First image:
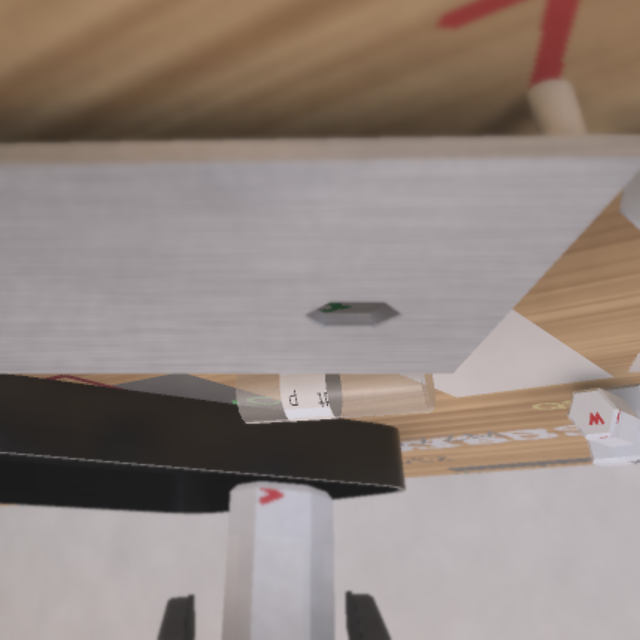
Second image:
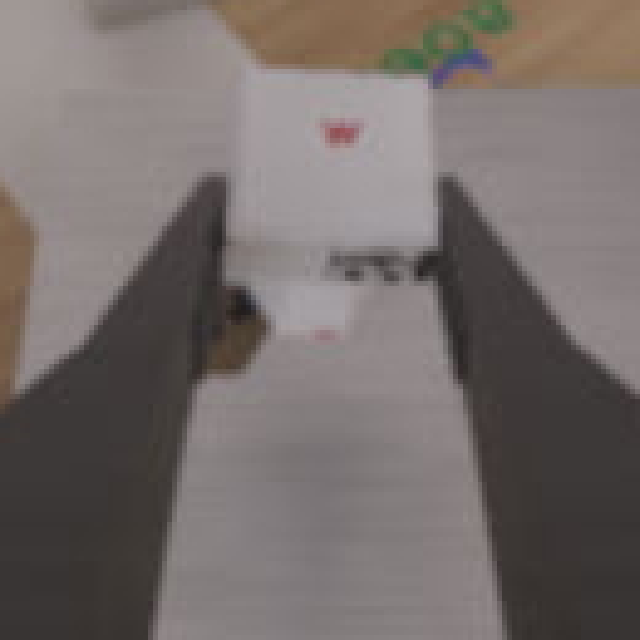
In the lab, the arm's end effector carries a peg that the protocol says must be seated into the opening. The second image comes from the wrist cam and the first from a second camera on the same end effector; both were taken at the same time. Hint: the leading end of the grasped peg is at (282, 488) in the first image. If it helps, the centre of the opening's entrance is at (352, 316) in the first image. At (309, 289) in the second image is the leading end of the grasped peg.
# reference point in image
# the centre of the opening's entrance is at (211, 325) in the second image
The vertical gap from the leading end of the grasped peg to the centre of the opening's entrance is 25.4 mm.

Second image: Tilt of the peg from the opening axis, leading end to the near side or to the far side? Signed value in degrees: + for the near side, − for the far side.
-2

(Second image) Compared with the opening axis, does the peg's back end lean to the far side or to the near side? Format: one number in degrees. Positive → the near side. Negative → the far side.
2

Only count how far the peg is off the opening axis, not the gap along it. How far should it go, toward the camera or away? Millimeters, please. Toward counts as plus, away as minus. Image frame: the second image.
-8.9 mm

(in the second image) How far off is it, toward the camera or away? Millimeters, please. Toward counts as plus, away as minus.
+8.9 mm

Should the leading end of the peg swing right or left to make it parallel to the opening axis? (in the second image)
Right

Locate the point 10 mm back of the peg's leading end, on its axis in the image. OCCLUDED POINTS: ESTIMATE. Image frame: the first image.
(279, 579)

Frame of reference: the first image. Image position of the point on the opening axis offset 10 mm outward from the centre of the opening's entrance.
(358, 381)

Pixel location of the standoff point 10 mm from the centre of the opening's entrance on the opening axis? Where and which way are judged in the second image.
(207, 290)

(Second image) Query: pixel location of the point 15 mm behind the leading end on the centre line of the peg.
(321, 223)

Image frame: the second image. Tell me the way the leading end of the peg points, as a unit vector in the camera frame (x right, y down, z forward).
[-0.09, 0.63, 0.77]

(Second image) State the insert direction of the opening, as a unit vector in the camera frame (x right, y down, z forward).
[-0.03, 0.65, 0.76]

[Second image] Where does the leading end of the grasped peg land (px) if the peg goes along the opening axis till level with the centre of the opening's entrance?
(307, 383)

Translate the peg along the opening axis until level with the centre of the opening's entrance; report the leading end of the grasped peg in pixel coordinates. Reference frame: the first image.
(276, 300)

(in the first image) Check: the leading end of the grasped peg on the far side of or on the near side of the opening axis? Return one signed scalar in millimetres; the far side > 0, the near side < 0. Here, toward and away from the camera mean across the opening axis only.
-9.1
